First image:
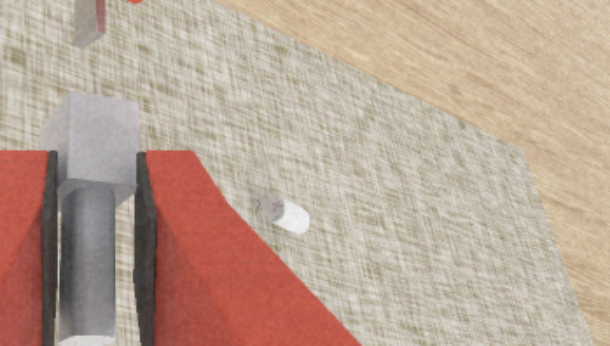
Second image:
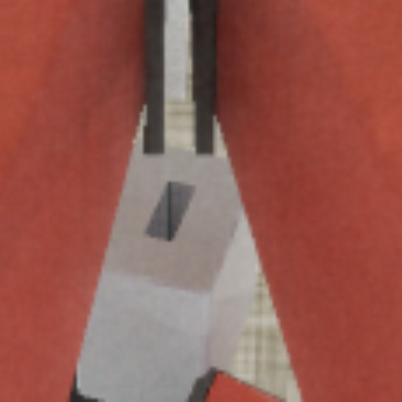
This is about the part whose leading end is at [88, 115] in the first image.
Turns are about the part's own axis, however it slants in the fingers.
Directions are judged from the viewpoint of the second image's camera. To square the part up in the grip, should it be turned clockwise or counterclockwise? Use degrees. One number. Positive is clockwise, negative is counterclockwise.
19
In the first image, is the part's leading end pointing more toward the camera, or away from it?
Away
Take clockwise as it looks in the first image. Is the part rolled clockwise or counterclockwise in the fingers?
Clockwise
